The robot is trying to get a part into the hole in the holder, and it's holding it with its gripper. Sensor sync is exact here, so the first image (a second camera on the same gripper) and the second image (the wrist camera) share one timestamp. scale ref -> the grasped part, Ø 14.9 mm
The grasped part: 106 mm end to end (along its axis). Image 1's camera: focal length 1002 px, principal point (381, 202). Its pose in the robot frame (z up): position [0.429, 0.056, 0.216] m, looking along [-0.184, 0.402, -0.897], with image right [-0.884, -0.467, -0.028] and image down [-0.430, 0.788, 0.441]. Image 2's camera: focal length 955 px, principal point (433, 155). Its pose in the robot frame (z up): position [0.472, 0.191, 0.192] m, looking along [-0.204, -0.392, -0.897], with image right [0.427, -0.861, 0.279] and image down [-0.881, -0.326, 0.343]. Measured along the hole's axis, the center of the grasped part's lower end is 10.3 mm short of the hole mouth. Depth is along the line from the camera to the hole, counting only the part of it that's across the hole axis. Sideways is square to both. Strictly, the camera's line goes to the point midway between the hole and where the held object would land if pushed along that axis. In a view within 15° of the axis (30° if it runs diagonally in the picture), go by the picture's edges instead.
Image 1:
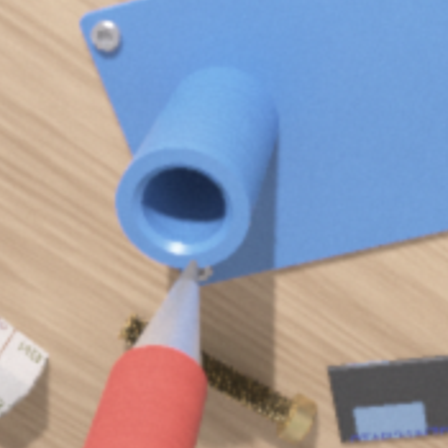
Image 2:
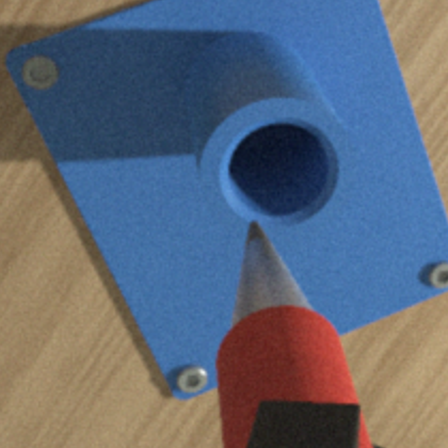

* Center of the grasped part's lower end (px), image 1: (193, 263)
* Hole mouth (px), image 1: (182, 209)
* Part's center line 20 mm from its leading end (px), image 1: (175, 326)
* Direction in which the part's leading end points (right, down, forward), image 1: [-0.02, -0.47, 0.88]
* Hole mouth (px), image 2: (280, 173)
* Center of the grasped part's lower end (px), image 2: (254, 225)
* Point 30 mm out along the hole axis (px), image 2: (310, 254)
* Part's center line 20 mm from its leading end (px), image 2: (266, 292)
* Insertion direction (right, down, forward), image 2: [-0.28, -0.34, 0.90]
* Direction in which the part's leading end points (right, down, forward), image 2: [-0.25, -0.39, 0.89]
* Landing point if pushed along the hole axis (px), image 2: (247, 199)
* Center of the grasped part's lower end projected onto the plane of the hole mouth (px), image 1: (204, 236)
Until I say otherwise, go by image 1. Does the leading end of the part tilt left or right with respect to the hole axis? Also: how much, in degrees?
3° left
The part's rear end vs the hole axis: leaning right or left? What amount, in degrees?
3° right
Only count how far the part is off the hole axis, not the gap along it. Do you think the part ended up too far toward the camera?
No
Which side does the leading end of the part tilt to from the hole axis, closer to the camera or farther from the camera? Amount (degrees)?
0°
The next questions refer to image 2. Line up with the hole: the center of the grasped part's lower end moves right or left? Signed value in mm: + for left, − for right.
-6.3
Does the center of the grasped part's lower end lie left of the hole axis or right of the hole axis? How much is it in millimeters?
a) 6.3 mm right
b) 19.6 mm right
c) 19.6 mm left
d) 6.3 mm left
d
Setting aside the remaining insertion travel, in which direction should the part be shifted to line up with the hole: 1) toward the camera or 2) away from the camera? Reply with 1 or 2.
1
